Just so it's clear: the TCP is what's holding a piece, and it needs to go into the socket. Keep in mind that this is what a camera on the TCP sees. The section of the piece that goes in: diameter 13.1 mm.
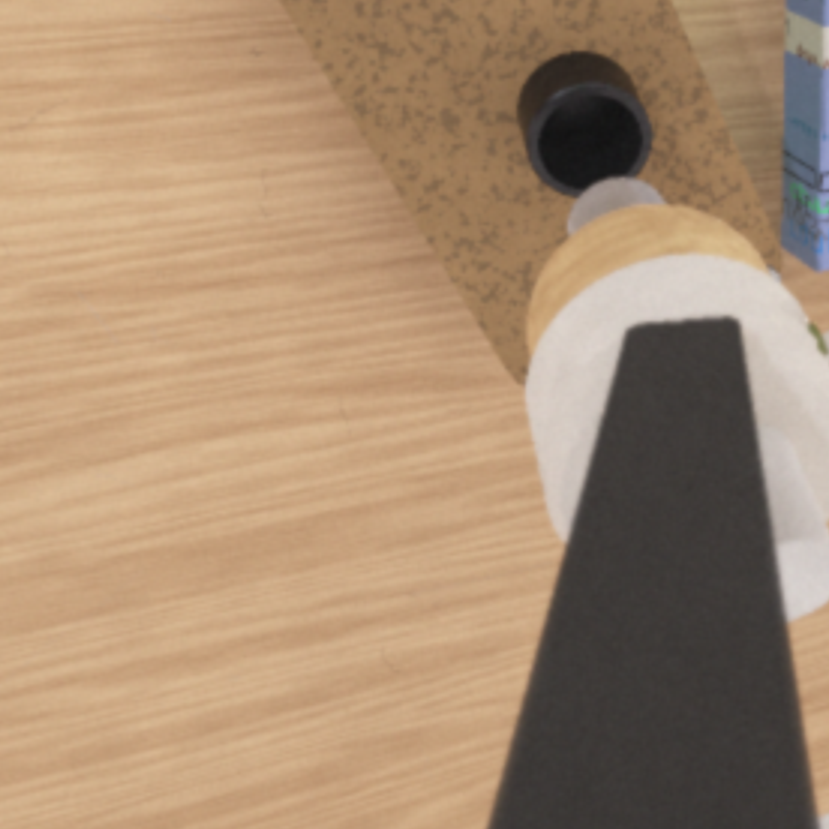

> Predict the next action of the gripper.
It's lined up and straight, so guide it straight in.
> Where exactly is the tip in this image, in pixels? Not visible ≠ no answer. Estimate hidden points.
(617, 221)
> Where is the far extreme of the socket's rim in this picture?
(605, 187)
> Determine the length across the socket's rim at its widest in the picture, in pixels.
105
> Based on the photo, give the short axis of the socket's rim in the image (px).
94
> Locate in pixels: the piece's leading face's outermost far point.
(631, 259)
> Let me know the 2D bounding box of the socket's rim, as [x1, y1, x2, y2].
[537, 94, 642, 190]
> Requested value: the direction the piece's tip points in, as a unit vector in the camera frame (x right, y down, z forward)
[-0.22, -0.52, 0.82]
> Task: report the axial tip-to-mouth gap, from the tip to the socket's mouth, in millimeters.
23
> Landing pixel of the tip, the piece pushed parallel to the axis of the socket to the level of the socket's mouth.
(590, 143)
